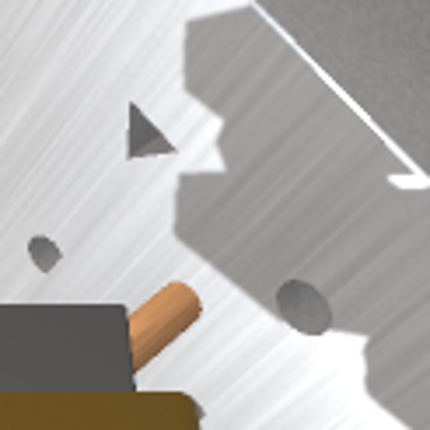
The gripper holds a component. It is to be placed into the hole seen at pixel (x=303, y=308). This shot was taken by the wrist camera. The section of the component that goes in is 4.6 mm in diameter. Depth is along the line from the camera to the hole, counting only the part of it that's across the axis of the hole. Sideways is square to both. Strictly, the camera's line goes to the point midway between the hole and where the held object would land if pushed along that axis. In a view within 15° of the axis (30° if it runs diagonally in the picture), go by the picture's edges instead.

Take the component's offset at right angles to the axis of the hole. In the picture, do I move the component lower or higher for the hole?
Move it lower in the picture.
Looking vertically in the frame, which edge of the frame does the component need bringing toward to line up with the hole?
The bottom edge
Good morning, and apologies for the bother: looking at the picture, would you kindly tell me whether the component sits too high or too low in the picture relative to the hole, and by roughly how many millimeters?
Too high, by 8.4 mm
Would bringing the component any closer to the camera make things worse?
No
